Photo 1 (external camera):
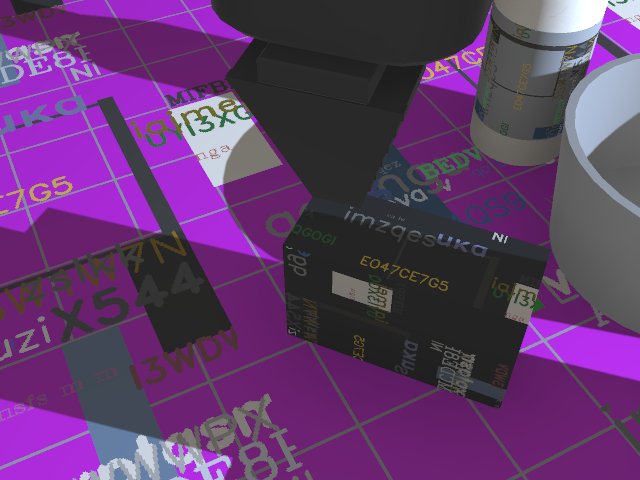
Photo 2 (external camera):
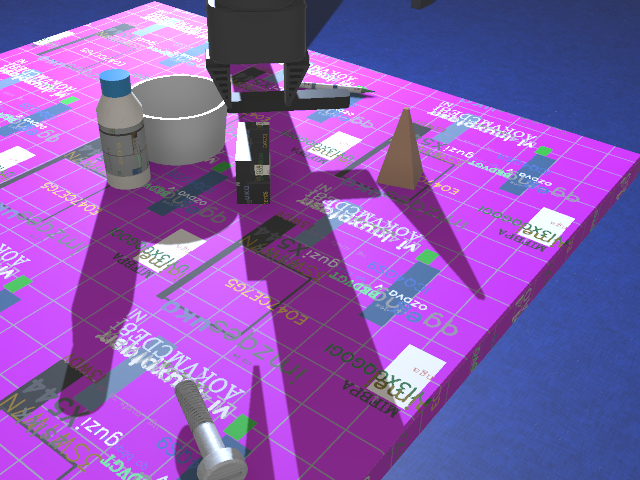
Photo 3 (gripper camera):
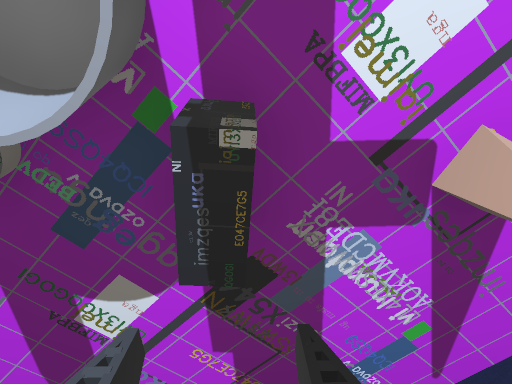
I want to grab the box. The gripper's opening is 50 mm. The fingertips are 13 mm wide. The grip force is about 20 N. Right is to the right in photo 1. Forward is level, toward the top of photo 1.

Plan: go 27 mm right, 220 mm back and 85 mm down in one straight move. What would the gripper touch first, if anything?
Nothing
